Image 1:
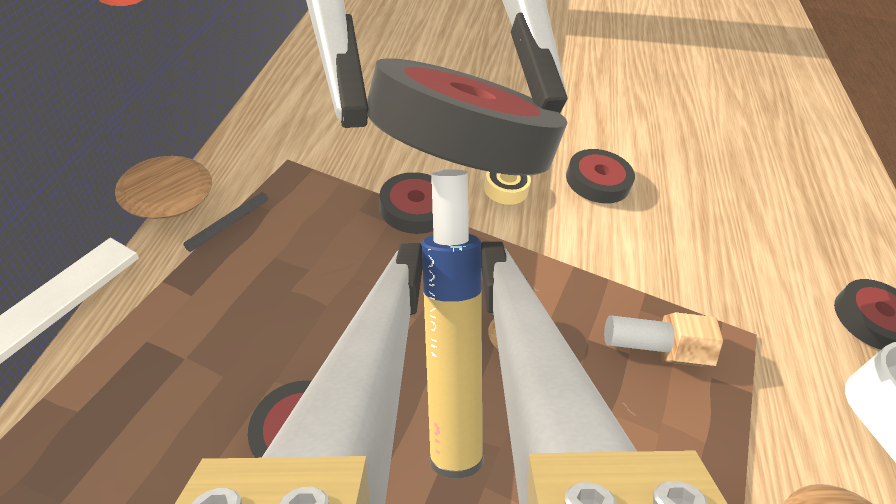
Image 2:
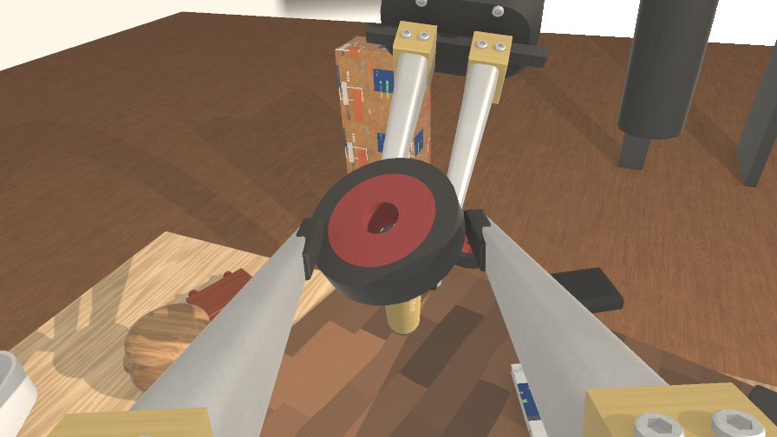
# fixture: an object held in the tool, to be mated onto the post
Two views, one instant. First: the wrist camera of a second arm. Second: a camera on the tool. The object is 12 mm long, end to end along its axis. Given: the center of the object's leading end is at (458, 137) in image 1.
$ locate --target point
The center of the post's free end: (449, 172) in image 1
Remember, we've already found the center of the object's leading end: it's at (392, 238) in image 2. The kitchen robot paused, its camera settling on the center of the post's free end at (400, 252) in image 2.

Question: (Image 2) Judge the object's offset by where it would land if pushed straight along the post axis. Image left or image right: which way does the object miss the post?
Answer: Image left

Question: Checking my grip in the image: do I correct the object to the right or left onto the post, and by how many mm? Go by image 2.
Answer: Right, 2 mm

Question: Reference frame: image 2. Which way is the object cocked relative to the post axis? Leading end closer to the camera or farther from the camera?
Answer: closer

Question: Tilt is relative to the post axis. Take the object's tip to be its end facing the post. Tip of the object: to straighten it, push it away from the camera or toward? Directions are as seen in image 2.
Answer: Away

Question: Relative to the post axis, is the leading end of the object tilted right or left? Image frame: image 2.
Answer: right

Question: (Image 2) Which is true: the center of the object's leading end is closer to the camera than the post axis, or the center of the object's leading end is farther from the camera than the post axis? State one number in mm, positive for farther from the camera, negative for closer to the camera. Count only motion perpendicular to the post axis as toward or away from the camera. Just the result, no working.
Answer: 1
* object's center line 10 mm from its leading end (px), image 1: (470, 98)
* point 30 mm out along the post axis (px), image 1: (446, 48)
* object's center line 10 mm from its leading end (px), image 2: (382, 221)
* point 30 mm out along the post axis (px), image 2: (398, 212)
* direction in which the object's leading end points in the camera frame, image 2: [0.31, 0.57, 0.76]
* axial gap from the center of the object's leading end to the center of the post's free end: 9 mm
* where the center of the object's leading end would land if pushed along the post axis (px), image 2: (393, 249)
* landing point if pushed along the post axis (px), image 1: (459, 172)

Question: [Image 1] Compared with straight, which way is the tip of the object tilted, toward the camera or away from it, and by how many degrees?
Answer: Away from the camera, 7°

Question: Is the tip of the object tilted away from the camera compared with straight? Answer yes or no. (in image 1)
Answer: yes
